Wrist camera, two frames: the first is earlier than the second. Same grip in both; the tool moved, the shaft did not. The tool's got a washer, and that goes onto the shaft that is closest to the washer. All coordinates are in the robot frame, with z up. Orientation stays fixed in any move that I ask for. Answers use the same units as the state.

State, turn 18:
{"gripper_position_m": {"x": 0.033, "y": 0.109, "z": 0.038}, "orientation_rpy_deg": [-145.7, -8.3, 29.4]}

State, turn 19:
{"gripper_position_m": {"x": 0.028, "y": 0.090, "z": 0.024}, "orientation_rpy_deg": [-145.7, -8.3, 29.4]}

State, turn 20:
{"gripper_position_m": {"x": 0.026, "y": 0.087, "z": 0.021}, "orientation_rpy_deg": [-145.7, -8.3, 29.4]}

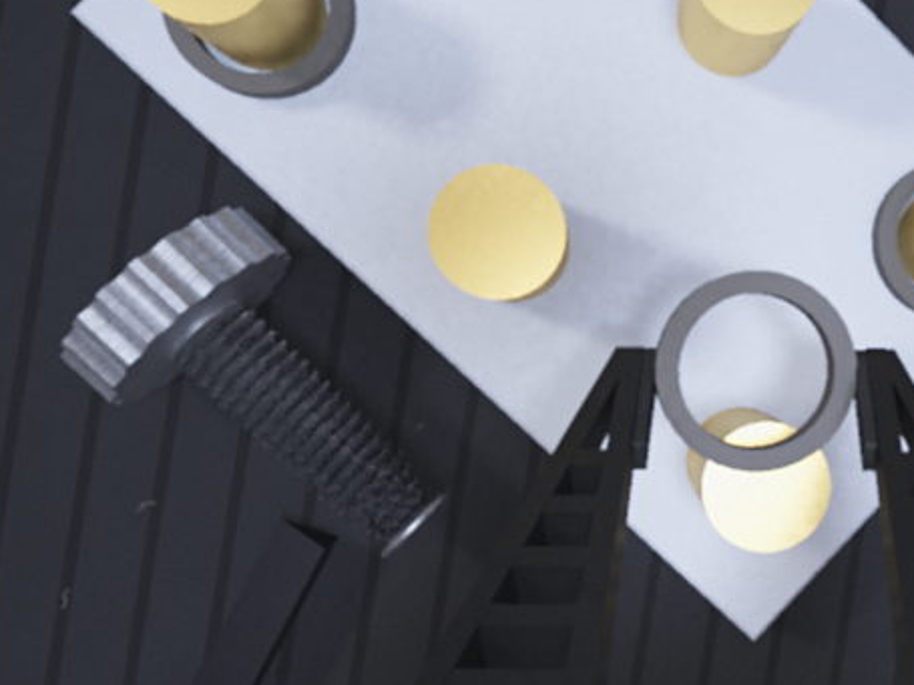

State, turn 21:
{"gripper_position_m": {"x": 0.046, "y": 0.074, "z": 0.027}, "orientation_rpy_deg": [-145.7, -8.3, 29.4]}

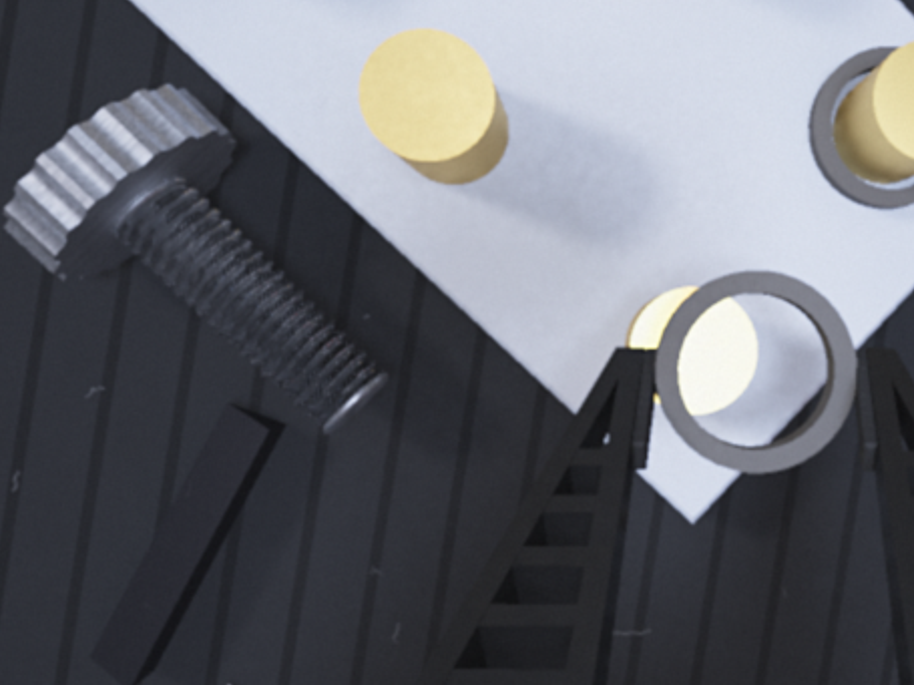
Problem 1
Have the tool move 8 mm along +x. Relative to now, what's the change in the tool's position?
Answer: {"x": 0.008, "y": 0.000, "z": 0.000}
